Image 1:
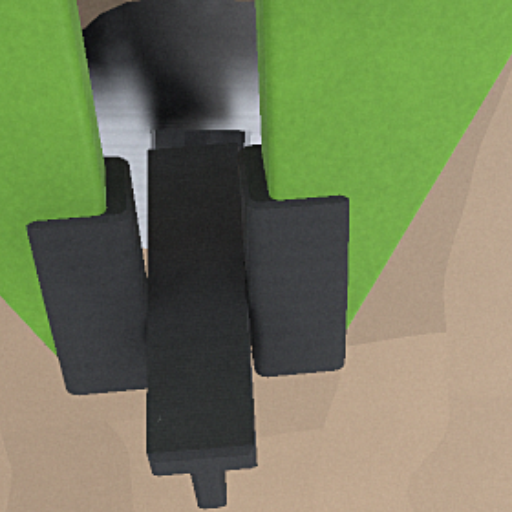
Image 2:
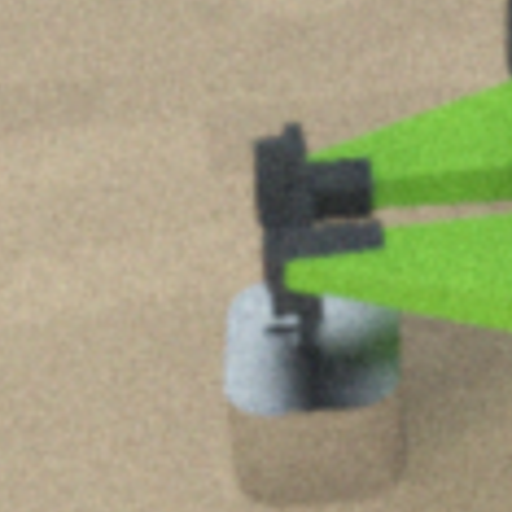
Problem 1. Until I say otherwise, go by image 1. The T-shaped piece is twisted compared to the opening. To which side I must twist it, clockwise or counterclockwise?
Clockwise
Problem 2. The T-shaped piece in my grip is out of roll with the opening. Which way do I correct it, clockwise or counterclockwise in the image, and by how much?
Clockwise, by 9°.
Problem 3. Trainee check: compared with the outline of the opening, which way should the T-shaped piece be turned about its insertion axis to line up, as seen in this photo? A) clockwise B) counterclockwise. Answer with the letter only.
A
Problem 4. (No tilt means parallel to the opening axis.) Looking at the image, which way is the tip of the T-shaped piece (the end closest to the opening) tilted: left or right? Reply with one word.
right
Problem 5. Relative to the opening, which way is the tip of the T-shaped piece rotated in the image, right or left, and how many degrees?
Right, 3 degrees
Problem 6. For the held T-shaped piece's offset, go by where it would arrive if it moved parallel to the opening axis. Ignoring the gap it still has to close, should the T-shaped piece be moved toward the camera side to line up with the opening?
No
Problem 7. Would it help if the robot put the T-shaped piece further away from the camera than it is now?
Yes
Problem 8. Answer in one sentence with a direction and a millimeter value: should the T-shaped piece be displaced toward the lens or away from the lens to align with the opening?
It should be displaced 2 mm away from the lens.
